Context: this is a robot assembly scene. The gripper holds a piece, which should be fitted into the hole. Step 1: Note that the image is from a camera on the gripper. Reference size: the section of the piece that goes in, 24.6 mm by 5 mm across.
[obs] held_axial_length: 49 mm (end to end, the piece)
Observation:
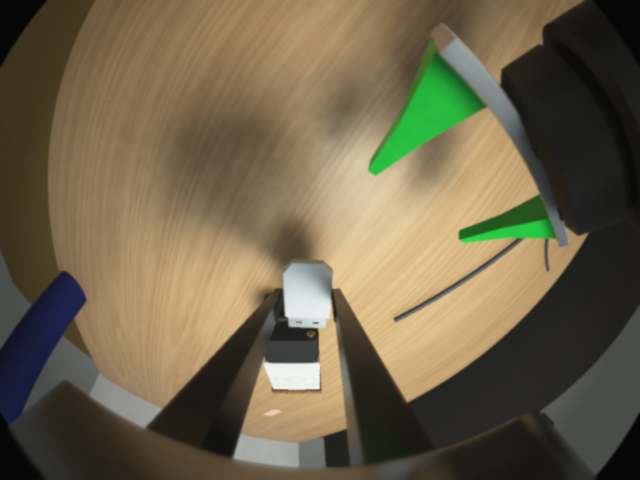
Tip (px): (307, 325)
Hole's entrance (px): (292, 320)
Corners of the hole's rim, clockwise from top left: (275, 317), (309, 317), (310, 323), (274, 323)
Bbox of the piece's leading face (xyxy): [288, 321, 325, 328]
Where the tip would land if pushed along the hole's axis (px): (307, 330)
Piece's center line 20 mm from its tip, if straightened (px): (306, 304)

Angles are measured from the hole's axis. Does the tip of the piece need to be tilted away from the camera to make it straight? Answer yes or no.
yes

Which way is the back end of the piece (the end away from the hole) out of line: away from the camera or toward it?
Away from the camera

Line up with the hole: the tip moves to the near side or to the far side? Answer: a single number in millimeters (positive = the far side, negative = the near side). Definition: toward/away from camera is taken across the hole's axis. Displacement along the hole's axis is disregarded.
10.2

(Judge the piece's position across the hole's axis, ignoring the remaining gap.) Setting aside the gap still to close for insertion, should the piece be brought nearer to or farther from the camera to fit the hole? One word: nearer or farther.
farther

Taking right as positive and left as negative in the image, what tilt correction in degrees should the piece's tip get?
2°

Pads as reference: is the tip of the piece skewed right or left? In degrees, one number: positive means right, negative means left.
-2

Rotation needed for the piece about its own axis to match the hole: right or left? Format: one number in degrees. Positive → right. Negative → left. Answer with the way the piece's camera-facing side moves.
3
